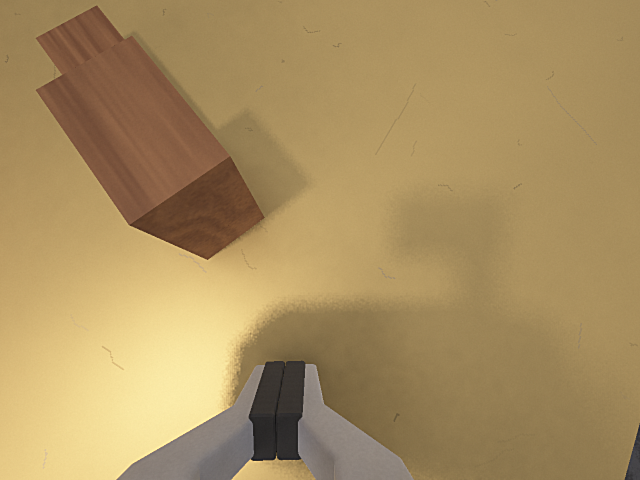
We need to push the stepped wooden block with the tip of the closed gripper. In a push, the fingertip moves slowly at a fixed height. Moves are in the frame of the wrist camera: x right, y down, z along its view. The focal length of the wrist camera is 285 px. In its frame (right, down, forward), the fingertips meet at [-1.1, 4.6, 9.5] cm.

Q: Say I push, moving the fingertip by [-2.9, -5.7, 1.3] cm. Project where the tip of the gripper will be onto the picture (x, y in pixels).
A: [213, 211]

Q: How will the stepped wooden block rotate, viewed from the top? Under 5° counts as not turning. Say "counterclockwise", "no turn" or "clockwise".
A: no turn

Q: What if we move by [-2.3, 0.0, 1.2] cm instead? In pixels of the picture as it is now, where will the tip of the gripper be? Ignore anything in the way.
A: [229, 362]
